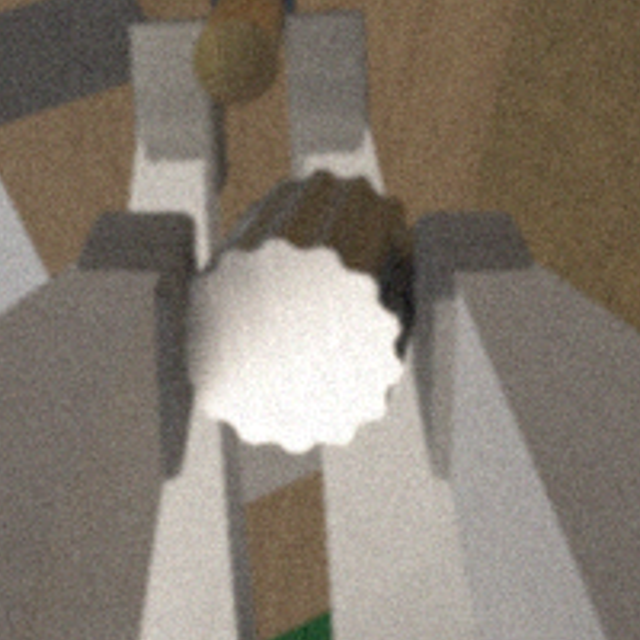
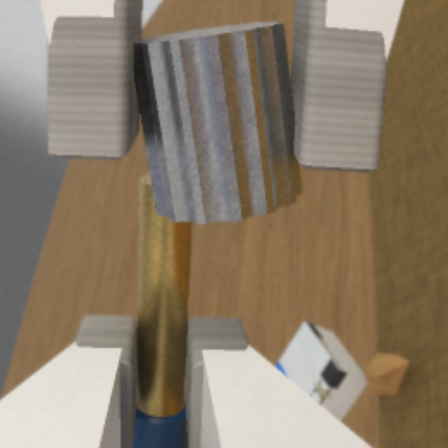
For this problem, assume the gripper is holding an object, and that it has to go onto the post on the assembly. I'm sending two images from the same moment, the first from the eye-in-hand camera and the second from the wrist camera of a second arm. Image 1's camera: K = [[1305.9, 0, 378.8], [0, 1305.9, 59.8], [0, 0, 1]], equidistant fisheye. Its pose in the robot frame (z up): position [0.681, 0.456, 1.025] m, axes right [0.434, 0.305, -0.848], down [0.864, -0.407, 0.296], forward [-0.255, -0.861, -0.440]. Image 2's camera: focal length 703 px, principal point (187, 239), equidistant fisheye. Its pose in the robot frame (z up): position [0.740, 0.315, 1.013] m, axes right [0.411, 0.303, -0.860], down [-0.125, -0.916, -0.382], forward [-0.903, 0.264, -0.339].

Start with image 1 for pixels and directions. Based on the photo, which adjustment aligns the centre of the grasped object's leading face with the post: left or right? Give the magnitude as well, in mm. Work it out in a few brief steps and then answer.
Leading end at (329, 262), post at (236, 62)
Gap along the axis ≈ 2.7 mm
Pushed straight on, it lands at (329, 252)
Its miss has a component of 89.9 px right
Scale that way ≈ 10.73 px/mm
Offset = 89.9 / 10.73 = 8.4 mm
=> 8.4 mm left
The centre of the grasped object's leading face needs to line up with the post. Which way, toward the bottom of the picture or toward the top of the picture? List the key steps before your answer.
Leading end at (329, 262), post at (236, 62)
Gap along the axis ≈ 2.7 mm
Pushed straight on, it lands at (329, 252)
Its miss has a component of 191.5 px toward the bottom of the picture
Scale that way ≈ 10.38 px/mm
Offset = 191.5 / 10.38 = 18.4 mm
=> up
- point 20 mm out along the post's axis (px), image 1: (222, 109)
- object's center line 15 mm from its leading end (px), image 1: (299, 322)
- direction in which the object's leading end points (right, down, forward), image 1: [0.13, -0.19, 0.97]
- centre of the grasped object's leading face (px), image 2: (228, 198)
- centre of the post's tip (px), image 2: (166, 180)
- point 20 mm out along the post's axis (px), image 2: (171, 45)
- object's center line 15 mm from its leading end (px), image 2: (212, 77)
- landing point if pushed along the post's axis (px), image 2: (227, 219)
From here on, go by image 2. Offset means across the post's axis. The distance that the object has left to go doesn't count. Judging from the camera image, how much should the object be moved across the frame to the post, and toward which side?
8.4 mm toward the left
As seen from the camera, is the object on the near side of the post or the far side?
near
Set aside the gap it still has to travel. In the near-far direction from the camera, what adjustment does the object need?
Move it farther from the camera.
